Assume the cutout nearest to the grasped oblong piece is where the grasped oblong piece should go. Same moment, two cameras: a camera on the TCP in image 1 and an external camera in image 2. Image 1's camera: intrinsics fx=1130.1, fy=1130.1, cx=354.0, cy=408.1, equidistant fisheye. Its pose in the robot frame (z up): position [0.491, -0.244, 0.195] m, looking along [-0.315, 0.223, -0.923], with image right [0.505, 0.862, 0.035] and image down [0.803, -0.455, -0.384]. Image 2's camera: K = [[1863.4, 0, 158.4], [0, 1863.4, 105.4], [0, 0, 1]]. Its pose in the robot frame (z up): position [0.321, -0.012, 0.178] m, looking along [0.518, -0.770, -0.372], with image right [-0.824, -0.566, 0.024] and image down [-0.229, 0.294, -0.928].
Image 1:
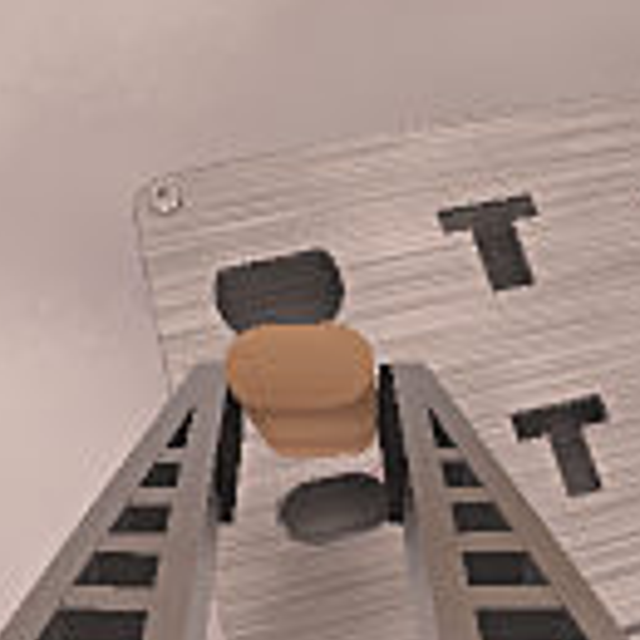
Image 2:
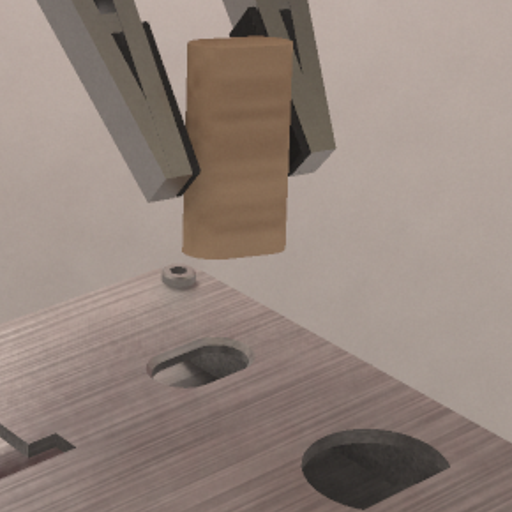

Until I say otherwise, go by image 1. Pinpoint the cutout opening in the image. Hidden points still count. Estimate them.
(335, 504)
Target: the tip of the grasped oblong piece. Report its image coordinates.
(320, 423)
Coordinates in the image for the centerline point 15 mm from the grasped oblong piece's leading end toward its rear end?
(310, 397)
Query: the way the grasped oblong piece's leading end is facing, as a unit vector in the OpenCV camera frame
[0.05, 0.21, 0.98]
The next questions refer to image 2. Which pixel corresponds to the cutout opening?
(200, 361)
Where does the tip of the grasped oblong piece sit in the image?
(233, 249)
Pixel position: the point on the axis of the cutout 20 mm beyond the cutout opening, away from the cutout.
(205, 240)
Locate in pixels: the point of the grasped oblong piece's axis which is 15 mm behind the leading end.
(237, 146)
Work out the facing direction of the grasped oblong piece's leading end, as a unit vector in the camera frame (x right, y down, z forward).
[-0.02, 0.98, 0.18]
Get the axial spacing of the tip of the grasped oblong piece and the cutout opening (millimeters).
20 mm
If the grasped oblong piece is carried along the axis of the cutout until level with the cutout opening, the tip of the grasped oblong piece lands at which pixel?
(228, 372)
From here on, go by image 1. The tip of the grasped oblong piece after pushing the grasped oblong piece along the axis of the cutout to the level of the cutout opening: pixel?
(319, 475)
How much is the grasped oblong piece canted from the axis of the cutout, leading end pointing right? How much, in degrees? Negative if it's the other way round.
+4
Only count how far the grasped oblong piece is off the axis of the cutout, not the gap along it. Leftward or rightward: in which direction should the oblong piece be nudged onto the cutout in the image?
Rightward
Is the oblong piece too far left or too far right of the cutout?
left
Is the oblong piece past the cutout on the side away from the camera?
Yes
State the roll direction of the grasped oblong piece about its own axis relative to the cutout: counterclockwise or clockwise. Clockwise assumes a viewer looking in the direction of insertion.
clockwise
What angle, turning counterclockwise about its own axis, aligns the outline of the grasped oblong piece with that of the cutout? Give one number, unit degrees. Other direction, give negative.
+14
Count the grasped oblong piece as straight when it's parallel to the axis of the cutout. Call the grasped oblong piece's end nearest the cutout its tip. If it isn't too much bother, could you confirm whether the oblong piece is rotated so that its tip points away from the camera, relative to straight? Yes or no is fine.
Yes
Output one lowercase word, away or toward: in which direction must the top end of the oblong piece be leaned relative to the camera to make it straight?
away
